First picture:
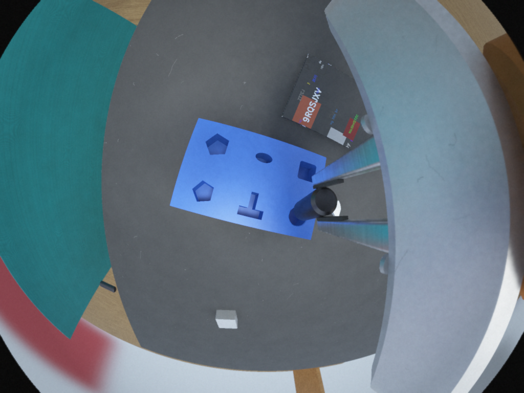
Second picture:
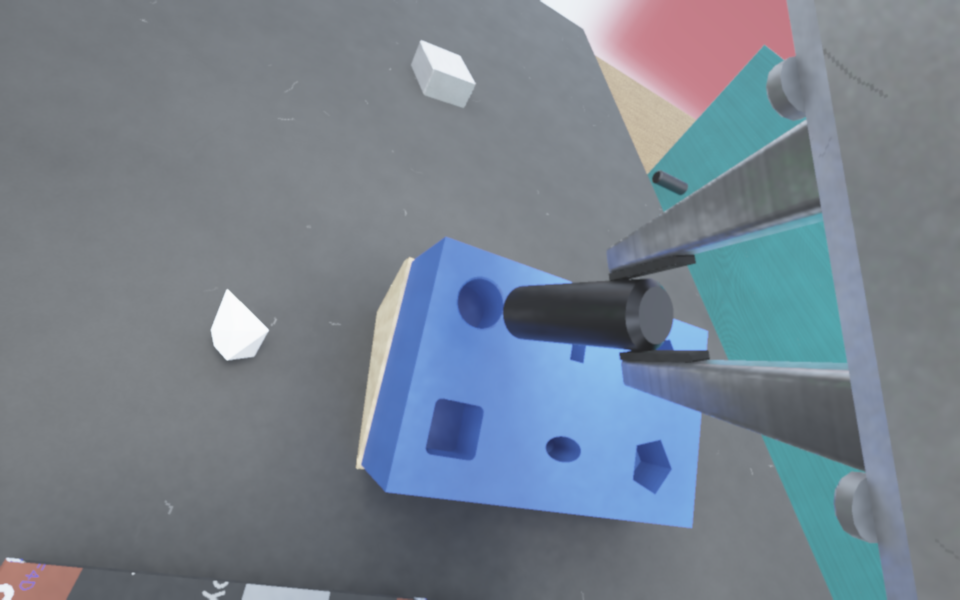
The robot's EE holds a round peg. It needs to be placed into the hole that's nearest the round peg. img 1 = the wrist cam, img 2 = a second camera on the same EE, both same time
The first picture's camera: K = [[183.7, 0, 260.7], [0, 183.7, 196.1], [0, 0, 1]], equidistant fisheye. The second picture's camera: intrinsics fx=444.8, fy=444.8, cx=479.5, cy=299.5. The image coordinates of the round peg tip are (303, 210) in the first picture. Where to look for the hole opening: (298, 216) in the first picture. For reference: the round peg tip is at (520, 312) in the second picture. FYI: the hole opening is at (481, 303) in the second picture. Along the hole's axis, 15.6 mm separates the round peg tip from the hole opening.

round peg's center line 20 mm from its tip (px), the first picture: (312, 206)
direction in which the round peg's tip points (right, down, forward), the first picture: [-0.05, 0.19, 0.98]
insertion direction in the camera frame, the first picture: [-0.20, 0.08, 0.98]
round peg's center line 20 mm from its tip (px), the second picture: (580, 313)
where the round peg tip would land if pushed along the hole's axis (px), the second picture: (492, 318)
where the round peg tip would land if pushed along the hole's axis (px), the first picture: (294, 210)
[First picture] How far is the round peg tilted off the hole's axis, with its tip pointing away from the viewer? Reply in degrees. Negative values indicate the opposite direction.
9
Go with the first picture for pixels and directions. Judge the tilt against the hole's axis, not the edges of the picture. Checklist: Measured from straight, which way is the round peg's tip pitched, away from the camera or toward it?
The tip is pitched 9° away from the camera.
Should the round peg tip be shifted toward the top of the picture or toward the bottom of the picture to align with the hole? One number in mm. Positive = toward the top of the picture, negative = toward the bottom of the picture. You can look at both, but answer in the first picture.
-4
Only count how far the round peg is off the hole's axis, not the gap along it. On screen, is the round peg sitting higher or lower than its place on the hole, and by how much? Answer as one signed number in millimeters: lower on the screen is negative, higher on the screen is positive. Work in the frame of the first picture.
+4 mm
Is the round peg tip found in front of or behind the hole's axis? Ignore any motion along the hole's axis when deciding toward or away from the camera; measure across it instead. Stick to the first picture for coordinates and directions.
in front
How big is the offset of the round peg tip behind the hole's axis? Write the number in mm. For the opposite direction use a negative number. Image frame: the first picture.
-3
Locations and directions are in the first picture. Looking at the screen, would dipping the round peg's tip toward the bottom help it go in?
No
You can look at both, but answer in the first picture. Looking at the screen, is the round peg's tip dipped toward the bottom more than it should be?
Yes
